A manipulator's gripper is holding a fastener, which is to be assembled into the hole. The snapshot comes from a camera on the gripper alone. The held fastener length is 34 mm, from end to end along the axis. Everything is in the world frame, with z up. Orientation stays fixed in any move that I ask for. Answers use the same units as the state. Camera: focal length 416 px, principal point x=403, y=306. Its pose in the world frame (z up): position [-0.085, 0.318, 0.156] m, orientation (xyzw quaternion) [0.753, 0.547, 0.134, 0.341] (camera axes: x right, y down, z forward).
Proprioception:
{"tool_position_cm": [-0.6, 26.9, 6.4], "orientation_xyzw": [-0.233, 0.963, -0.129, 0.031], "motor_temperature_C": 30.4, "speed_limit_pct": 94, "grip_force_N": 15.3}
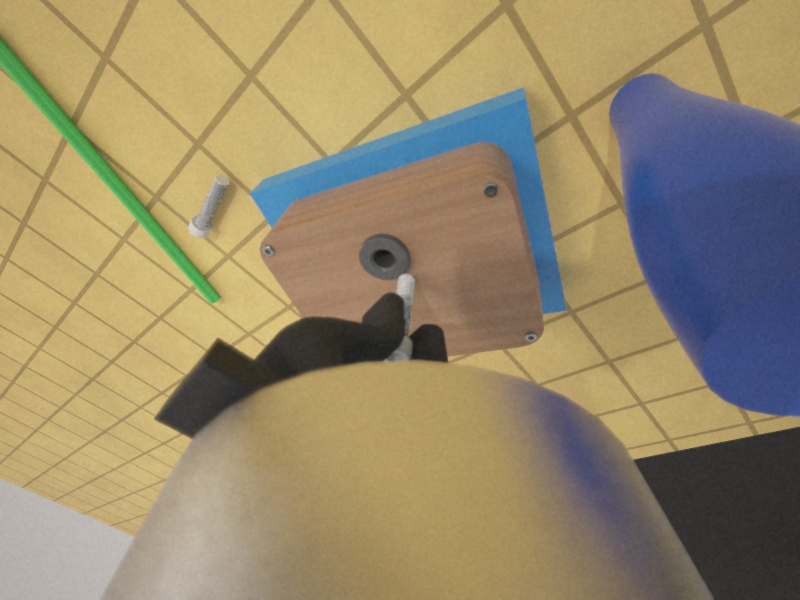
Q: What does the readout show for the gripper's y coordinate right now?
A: 26.9

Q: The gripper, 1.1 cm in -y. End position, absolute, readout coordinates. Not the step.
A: [-0.6, 25.8, 6.4]

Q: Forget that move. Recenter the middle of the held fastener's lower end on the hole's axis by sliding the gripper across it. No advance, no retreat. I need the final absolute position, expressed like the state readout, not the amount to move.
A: [-1.5, 26.4, 6.4]
